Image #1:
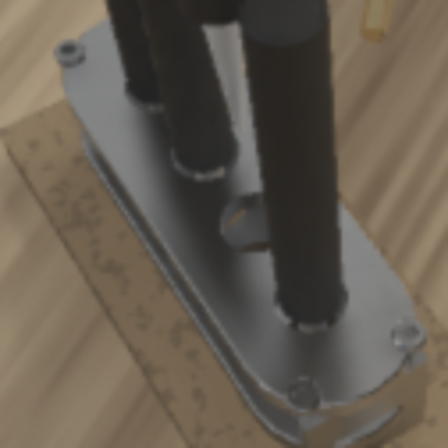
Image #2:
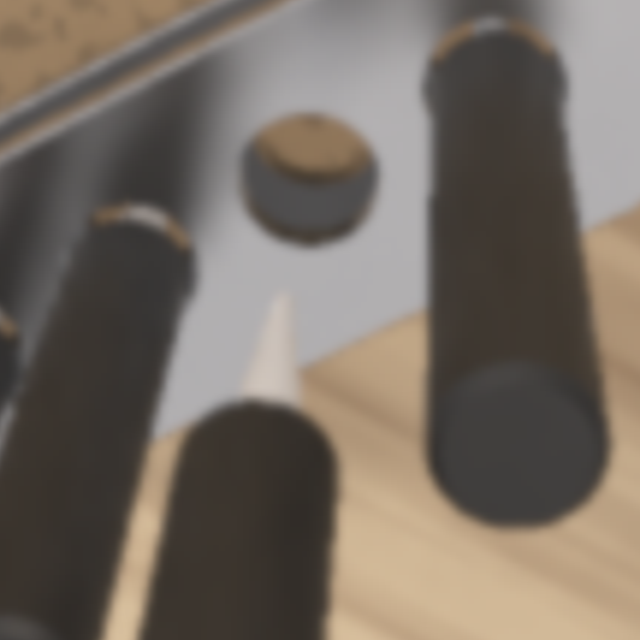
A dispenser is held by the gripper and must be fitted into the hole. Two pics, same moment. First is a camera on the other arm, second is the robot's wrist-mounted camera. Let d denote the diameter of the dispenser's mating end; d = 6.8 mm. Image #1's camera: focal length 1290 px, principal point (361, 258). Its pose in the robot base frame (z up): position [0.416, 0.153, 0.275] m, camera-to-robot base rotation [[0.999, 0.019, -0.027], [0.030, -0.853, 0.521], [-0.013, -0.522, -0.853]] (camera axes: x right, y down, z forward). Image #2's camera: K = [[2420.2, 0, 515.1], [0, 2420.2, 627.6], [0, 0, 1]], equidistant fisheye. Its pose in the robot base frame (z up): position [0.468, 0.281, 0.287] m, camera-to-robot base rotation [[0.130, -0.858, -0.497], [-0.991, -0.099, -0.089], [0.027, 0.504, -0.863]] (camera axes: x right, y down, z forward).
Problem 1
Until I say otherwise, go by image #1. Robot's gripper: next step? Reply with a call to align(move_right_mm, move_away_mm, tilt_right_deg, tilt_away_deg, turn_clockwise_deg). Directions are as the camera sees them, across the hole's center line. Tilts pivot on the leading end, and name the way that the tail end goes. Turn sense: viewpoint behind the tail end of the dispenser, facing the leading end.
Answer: align(0.4, -0.7, 0, 0, 0)

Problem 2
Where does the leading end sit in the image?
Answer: (239, 129)

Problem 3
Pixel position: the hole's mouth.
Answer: (256, 222)

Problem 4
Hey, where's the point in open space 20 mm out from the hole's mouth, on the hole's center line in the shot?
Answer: (246, 160)

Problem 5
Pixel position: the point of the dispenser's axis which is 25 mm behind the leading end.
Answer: (224, 31)

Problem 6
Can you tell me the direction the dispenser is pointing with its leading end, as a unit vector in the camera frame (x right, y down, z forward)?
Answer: [0.01, 0.52, 0.85]

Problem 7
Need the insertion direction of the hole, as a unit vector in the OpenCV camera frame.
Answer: [0.01, 0.52, 0.85]

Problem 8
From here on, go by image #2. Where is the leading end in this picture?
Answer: (284, 299)

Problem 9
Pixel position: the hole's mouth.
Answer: (308, 180)

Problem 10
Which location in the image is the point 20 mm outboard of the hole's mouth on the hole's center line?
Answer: (296, 258)

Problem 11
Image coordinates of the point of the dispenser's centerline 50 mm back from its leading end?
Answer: (239, 591)

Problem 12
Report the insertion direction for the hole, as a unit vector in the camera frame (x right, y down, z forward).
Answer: [-0.03, -0.50, 0.86]

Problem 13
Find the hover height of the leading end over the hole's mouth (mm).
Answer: 28.1 mm

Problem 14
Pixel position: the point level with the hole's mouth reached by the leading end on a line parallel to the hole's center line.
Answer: (301, 185)

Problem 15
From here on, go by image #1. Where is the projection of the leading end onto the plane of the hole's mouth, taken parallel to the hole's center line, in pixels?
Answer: (253, 219)
